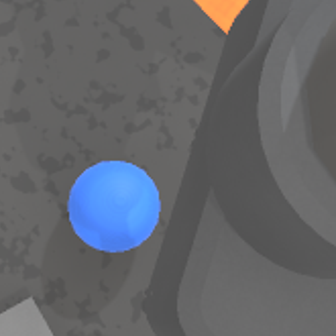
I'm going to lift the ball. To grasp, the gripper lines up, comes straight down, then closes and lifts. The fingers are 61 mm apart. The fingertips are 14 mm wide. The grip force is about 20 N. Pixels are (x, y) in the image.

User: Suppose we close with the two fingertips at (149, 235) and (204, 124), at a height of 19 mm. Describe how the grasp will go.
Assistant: A finger hits the ball on the way in.
